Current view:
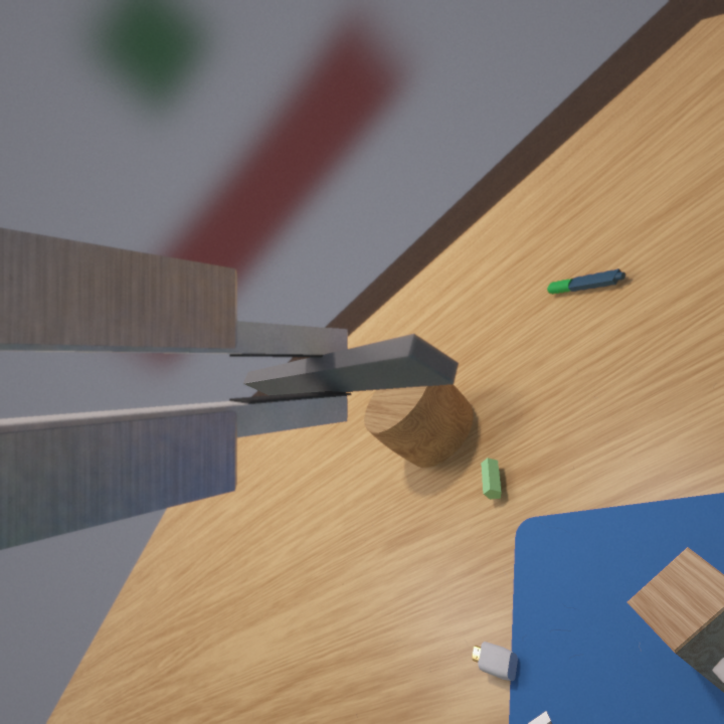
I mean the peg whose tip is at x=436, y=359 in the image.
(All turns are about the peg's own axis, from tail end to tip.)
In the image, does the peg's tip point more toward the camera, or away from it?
toward

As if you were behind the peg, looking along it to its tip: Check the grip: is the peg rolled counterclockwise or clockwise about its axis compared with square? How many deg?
counterclockwise, 26°
